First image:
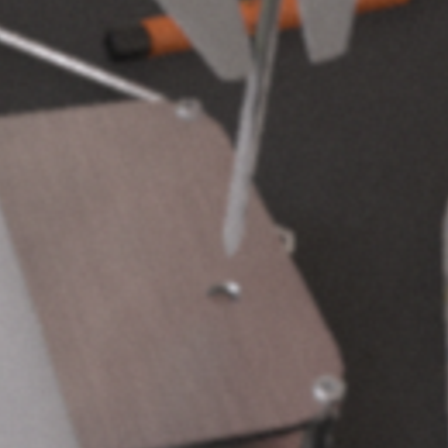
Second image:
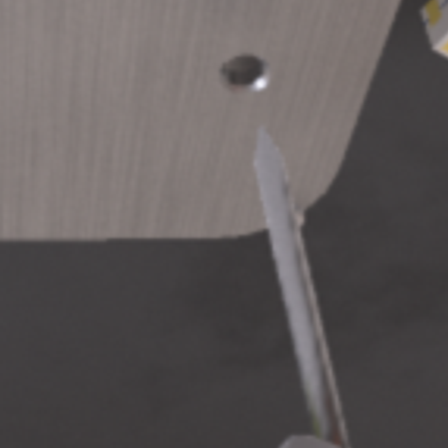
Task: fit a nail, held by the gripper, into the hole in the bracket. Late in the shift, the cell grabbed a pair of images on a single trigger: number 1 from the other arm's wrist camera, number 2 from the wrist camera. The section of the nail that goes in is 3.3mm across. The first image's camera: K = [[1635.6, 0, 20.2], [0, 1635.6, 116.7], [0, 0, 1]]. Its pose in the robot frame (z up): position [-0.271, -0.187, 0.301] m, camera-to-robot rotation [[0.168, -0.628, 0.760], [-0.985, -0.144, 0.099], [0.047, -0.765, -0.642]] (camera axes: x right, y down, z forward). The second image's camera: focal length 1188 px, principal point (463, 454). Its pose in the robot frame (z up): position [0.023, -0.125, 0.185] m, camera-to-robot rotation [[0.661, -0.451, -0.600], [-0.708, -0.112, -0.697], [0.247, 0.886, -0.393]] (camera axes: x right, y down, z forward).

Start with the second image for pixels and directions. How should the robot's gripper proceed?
Move the nail 0.7 mm away from the camera. Then slide it straight in.
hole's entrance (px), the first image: (223, 293)
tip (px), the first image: (229, 256)
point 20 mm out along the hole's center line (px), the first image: (238, 214)
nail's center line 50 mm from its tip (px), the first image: (265, 35)
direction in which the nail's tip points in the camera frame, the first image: [-0.04, 0.77, 0.64]
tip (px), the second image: (261, 127)
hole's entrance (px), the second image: (244, 74)
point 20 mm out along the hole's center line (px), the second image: (276, 212)
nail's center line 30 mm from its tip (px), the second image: (311, 351)
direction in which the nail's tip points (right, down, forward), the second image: [-0.24, -0.88, 0.40]
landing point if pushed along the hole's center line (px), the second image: (247, 69)
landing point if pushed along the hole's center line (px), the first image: (223, 290)
